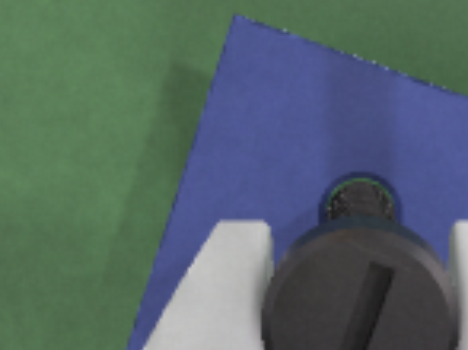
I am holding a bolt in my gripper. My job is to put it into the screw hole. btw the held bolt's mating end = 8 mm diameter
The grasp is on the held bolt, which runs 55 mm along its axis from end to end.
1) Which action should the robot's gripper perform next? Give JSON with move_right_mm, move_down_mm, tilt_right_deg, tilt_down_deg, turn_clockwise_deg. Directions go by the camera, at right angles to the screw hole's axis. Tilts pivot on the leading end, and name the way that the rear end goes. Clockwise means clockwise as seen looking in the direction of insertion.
{"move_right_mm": 0.0, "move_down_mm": 0.1, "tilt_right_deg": 0, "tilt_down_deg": 0, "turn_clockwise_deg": 0}
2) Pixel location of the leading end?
(360, 213)
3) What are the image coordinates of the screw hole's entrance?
(360, 214)
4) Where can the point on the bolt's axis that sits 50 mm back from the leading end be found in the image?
(360, 312)
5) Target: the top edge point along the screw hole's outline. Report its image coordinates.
(360, 179)
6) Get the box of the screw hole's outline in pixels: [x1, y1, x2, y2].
[325, 179, 395, 248]
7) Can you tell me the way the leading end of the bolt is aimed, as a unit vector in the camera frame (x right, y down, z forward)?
[0.00, -0.22, 0.98]
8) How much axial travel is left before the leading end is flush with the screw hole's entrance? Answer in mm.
Hard to tell when looking along the axis: about 0 to 12 mm. A side view would help.
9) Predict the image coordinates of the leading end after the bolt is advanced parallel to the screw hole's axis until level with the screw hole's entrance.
(360, 212)
